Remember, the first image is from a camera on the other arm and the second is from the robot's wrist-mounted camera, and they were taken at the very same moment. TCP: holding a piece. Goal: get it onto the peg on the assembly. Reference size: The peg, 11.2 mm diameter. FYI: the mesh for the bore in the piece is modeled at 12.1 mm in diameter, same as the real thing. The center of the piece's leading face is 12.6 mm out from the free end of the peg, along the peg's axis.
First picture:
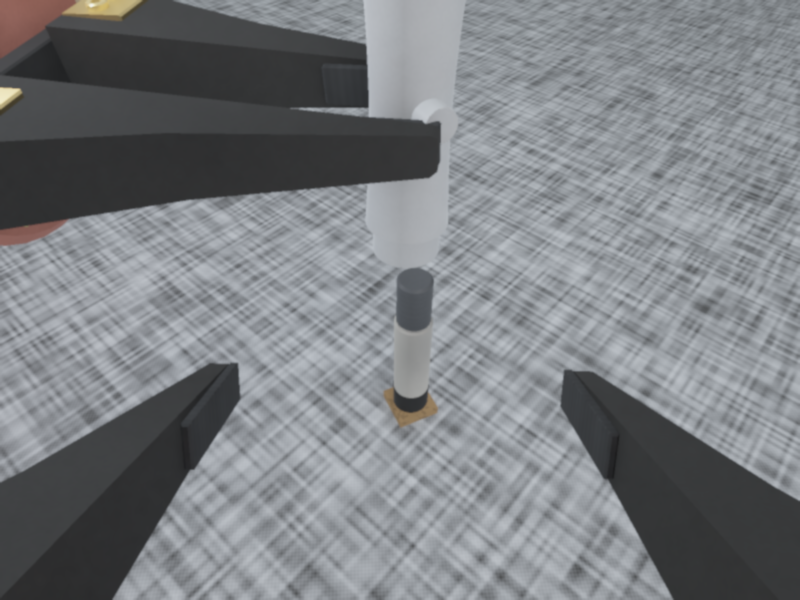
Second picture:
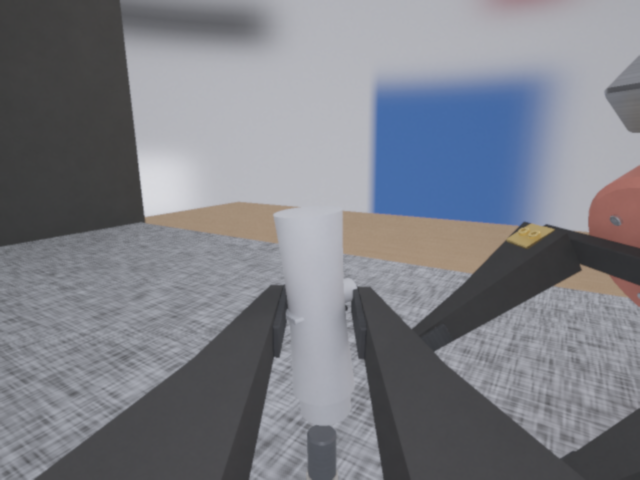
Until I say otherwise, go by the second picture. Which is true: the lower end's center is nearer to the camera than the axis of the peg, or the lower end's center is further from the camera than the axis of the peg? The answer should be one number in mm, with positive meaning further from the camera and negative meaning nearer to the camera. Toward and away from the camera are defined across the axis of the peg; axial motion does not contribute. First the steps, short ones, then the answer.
The second picture: lower end at [325, 408], peg at [321, 432]
The first picture: lower end at [405, 248], peg at [415, 278]
Let g be the gap along the axis, d the offset away from the second picture's camera, and s the offset to the right in the second picture
s ≈ 1.6 mm
In the second picture it looks 7.8 mm out along the axis: 0.77 g + 0.64 d = 7.8
In the first picture it looks -3.0 mm across the axis (right is positive): 0.99 d - 0.11 s = -3.0
Solving: g = 12.5 mm, d = -2.9 mm
So: -2.9
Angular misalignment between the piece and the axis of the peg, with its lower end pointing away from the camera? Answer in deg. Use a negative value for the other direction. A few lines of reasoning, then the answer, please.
If it were straight, the piece would be seen about 53° from end-on
It's seen about 53° from end-on
Its upper end leans 53 - 53 = 0°
So: 0
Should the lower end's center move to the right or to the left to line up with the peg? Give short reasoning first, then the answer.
Lower end at [325, 408], peg at [321, 432]
Gap along the axis ≈ 12.6 mm
Pushed straight on, it lands at [326, 438]
Its miss has a component of 4.4 px to the right
Scale that way ≈ 2.68 px/mm
Offset = 4.4 / 2.68 = 1.6 mm
So: left
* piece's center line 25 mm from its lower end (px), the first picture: [408, 167]
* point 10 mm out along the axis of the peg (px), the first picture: [416, 253]
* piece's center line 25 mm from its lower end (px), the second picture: [320, 345]
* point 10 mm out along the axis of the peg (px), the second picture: [321, 409]
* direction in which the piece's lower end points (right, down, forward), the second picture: [0.08, 0.97, 0.23]
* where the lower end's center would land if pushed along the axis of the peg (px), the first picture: [404, 281]
